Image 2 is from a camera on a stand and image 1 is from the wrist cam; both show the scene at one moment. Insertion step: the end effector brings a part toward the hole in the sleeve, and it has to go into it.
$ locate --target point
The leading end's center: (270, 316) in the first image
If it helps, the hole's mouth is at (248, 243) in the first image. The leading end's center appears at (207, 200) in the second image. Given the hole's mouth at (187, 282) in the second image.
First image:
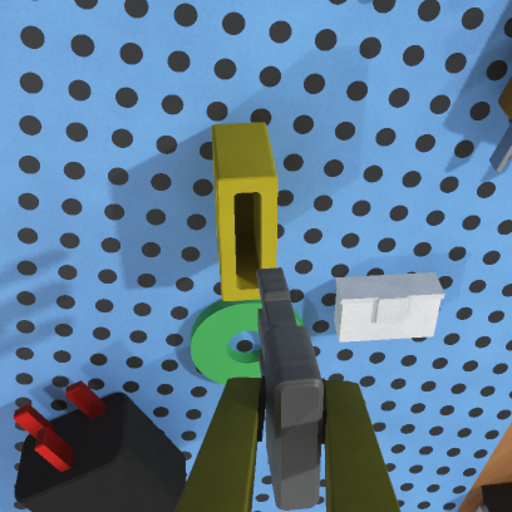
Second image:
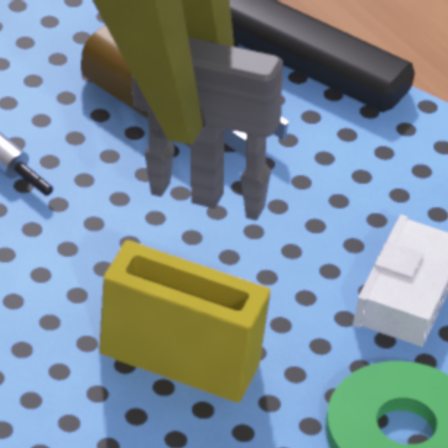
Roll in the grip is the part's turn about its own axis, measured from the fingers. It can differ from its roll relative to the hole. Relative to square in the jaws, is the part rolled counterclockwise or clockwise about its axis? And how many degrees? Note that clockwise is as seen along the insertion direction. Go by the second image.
Counterclockwise, 1°

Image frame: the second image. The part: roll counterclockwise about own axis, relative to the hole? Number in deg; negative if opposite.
0

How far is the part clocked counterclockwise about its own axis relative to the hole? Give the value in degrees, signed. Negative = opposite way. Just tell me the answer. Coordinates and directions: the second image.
0

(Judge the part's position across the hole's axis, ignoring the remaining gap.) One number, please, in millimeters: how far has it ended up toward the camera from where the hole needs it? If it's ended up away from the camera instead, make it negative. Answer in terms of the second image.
-2.3 mm

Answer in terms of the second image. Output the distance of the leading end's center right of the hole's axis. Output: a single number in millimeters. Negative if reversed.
2.8

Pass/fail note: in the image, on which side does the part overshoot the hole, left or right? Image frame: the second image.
Right

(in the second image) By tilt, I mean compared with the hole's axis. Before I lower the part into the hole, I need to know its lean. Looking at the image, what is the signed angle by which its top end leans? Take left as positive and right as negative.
5°

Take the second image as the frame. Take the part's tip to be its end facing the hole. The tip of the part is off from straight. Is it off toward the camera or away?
toward

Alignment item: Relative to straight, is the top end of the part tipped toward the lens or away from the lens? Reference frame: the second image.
The top end is tipped 3° away from the lens.
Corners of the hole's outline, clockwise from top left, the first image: (233, 193), (261, 191), (261, 288), (236, 290)
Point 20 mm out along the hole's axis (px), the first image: (254, 290)
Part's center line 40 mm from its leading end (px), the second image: (206, 69)
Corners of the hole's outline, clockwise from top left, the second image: (134, 254), (250, 293), (240, 312), (123, 272)
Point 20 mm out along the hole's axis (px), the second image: (192, 228)
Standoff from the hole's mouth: 27.9 mm
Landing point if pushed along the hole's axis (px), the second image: (198, 277)
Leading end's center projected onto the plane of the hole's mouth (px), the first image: (259, 248)
